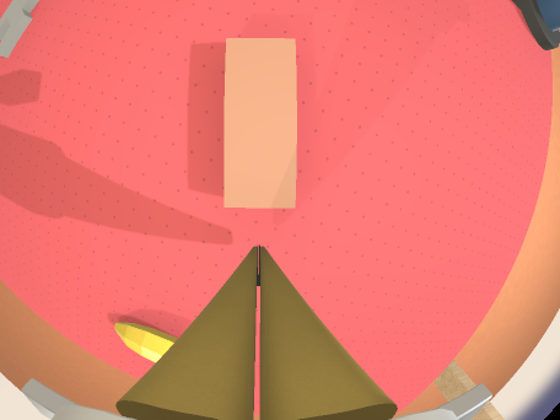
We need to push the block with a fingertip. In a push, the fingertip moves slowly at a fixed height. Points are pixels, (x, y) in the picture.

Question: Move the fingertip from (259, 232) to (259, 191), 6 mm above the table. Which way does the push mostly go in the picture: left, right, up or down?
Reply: up

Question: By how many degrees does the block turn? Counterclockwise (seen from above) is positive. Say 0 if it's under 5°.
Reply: 0
